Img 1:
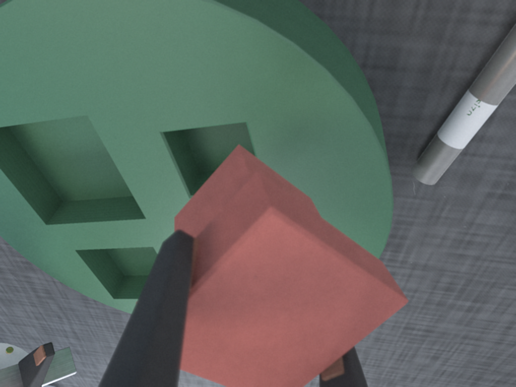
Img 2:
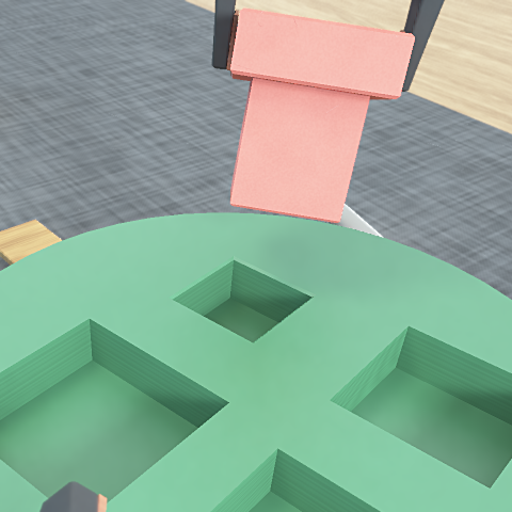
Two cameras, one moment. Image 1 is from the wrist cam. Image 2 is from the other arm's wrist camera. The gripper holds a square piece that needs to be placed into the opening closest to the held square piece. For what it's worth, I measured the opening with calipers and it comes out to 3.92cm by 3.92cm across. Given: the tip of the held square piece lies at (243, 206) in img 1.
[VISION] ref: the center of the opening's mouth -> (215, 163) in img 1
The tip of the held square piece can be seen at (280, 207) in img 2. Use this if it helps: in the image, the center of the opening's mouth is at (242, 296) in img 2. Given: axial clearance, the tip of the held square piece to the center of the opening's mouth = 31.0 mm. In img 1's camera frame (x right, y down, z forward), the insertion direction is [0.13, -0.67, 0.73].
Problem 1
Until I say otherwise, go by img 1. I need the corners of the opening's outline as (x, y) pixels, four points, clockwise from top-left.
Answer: (162, 133), (245, 123), (264, 191), (190, 196)

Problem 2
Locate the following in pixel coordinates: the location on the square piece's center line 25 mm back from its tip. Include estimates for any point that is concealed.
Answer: (254, 245)

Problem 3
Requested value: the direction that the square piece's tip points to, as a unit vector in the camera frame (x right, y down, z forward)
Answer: [-0.18, -0.51, 0.84]

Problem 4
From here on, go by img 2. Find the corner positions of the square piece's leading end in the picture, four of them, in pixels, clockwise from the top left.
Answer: (232, 193), (324, 208), (336, 223), (231, 205)

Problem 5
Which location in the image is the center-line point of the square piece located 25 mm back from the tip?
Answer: (295, 137)

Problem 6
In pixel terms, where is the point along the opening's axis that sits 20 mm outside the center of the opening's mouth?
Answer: (247, 252)

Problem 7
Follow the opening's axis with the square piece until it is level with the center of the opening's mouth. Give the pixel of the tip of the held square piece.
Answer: (271, 276)

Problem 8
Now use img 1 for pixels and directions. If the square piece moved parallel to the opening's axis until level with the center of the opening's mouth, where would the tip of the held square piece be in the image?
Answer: (254, 159)

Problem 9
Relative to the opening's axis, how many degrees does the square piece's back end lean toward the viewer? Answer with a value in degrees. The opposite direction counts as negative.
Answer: 16

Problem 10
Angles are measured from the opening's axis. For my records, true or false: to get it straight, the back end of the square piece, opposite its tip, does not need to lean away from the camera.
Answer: False

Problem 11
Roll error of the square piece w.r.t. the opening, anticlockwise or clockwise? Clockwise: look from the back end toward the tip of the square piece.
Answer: Anticlockwise

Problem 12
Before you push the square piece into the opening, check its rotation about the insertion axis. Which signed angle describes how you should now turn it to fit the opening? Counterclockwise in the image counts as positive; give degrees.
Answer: -35°

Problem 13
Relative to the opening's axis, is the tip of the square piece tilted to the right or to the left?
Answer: Left

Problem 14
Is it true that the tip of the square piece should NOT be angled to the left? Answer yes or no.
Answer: yes

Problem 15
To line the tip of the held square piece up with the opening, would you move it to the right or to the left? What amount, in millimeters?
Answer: 16.9 mm left

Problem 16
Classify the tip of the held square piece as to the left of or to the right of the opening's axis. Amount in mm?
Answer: 16.9 mm right

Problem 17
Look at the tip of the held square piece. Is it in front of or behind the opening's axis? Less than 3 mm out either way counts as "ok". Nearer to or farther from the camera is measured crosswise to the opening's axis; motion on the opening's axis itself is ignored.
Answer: In front

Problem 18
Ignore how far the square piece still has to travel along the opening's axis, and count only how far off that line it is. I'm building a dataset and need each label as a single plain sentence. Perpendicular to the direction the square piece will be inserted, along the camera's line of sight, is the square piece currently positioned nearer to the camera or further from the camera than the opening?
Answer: It is positioned nearer to the camera.
